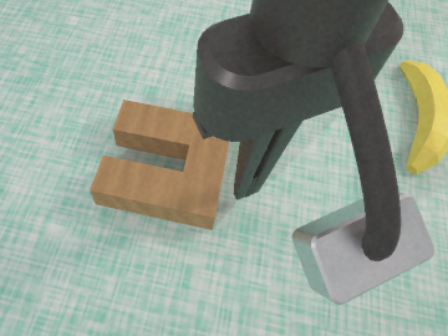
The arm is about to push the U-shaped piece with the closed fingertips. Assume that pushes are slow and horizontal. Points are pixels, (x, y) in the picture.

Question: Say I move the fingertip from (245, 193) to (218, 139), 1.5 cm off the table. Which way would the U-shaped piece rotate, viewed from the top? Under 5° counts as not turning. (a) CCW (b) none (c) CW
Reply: a
